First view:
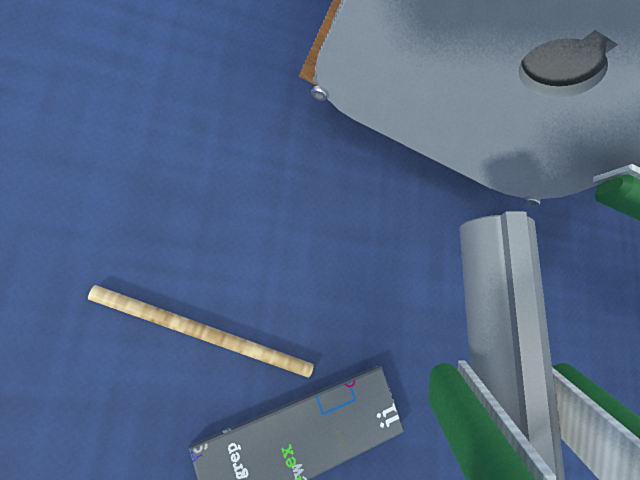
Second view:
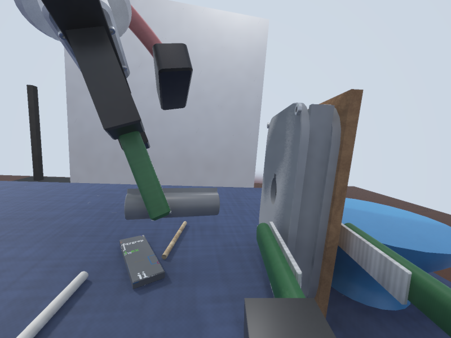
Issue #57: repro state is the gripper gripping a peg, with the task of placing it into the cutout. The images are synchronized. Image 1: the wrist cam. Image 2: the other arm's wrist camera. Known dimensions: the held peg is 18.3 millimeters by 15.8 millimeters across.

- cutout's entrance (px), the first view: (561, 70)
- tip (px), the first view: (495, 224)
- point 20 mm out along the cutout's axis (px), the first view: (548, 142)
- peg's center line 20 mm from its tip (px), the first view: (504, 313)
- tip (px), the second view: (217, 203)
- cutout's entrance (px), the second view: (273, 191)
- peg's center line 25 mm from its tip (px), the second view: (179, 204)
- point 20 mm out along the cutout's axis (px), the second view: (242, 188)
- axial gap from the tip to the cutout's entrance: 37 mm
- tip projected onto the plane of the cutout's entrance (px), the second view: (271, 207)
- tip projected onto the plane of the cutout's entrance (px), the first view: (522, 96)
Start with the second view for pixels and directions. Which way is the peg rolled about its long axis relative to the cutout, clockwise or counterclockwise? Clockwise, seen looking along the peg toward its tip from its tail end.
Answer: counterclockwise
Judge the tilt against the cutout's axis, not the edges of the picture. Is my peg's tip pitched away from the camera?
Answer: Yes.
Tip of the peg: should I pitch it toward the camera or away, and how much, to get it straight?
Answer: Toward, 19°
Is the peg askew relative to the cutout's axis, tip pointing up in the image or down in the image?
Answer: up
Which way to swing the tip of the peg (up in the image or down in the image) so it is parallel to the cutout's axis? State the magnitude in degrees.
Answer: 6° down
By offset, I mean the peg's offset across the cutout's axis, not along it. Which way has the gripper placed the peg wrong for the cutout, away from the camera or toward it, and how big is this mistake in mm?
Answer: Away from the camera, 4 mm.
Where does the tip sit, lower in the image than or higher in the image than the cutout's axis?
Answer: lower
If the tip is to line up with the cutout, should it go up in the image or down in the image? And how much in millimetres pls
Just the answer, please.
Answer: 11 mm up
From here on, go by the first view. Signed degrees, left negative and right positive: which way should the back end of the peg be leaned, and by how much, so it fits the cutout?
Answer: -15°
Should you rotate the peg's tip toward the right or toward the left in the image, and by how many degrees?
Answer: Toward the right, 15°
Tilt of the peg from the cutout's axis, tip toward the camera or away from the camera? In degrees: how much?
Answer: 12° toward
